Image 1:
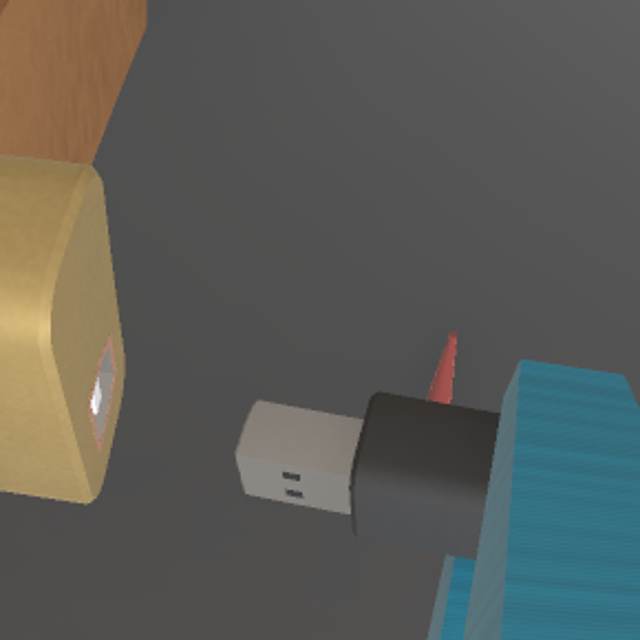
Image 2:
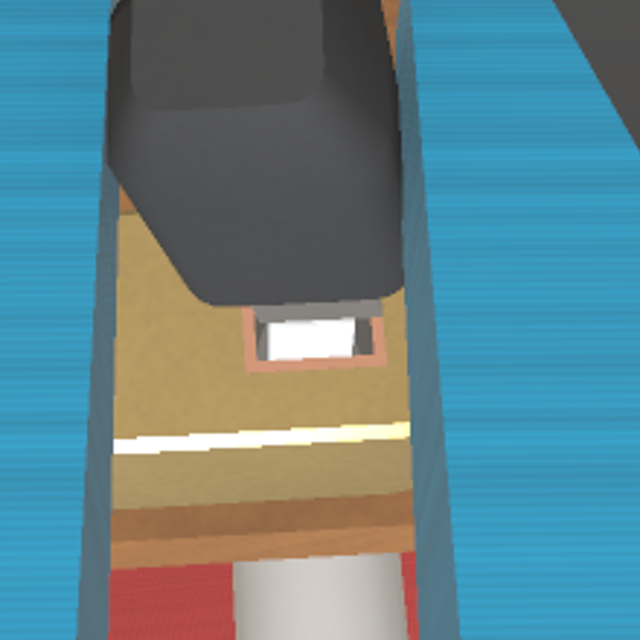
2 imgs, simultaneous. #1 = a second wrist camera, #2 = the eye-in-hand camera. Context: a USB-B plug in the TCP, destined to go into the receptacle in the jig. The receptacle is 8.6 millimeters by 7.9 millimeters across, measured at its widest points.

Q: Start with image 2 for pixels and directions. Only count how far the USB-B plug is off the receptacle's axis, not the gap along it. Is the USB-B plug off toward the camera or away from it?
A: toward
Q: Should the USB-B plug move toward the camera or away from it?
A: away
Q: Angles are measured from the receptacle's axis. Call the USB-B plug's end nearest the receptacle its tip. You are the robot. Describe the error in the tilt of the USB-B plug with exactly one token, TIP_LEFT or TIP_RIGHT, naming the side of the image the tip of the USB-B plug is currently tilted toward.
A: TIP_RIGHT
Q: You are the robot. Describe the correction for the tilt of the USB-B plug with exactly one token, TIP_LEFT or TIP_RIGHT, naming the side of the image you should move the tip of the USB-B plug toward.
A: TIP_LEFT
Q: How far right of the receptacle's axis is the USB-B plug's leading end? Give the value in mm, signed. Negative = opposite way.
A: 0
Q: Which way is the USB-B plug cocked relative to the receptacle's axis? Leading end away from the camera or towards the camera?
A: away
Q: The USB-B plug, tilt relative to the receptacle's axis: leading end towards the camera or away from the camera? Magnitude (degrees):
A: away, 8.9 degrees
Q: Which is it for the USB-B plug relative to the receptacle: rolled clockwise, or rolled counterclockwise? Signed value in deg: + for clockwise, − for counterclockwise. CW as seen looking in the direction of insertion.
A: 2.9
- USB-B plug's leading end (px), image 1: (248, 444)
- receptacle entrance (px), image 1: (103, 391)
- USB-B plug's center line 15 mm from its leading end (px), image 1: (391, 471)
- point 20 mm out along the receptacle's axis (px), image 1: (289, 417)
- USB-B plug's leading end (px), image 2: (319, 266)
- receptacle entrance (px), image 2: (311, 307)
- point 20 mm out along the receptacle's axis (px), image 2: (320, 188)
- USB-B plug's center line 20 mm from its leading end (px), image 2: (281, 172)
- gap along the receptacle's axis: 16 mm
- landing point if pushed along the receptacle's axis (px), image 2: (312, 356)
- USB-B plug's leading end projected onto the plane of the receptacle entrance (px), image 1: (95, 422)
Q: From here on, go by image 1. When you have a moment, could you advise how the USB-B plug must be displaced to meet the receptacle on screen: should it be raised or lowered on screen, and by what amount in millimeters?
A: Raised, 3 mm
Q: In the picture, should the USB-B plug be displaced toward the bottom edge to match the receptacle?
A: No
